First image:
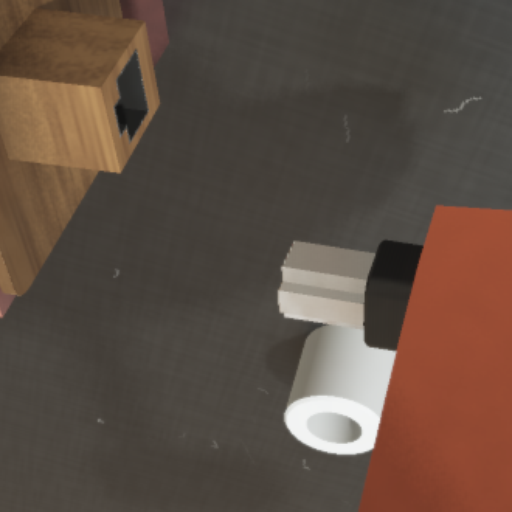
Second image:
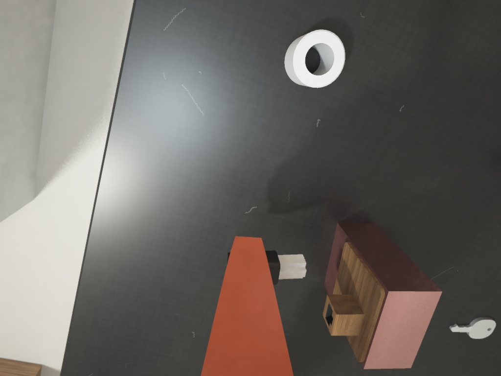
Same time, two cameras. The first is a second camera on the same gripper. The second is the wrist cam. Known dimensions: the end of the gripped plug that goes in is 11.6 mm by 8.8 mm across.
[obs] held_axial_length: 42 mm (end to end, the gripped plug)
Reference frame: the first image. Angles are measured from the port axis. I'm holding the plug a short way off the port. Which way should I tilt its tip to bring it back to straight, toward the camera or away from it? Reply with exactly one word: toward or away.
toward
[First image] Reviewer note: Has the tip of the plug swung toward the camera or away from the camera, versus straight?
The tip has swung 3.1° away from the camera.
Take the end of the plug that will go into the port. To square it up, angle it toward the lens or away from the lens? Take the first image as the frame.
Toward the lens
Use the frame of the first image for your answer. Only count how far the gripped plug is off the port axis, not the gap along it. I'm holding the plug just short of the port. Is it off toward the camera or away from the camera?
It's off away from the camera.
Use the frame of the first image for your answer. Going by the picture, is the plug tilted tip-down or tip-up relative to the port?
tip-up
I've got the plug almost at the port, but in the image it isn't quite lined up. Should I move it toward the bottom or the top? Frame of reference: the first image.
top
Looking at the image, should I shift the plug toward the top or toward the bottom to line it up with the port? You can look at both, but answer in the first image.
Shift it toward the top of the image.
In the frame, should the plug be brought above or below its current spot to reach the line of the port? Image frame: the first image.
Above
